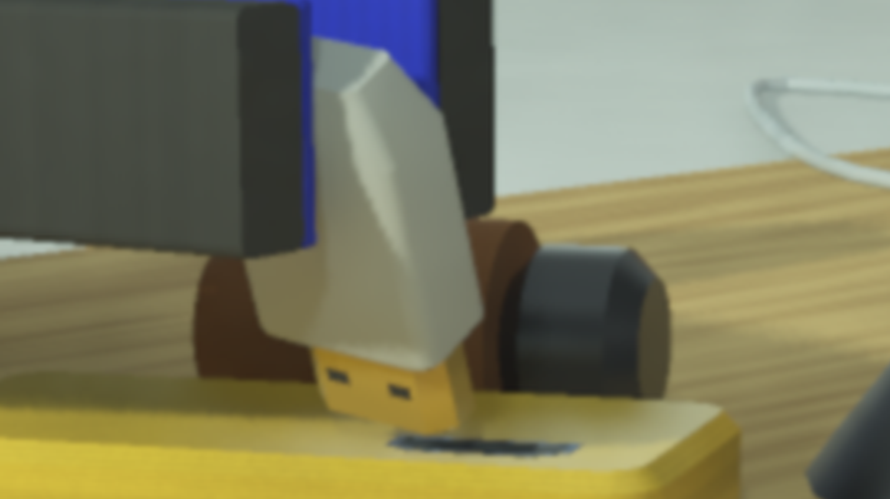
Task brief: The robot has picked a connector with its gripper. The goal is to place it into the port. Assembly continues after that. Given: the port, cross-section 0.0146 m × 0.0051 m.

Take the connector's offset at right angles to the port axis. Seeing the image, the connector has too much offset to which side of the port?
The left
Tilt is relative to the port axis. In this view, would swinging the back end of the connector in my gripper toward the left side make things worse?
Yes
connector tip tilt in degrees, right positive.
9
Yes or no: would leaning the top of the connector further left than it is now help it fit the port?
no
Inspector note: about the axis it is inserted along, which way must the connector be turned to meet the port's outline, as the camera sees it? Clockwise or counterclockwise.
counterclockwise
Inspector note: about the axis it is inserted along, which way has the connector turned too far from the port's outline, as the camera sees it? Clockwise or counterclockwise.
clockwise
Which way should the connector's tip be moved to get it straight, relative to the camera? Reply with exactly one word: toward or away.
toward
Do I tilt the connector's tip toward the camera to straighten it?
Yes.
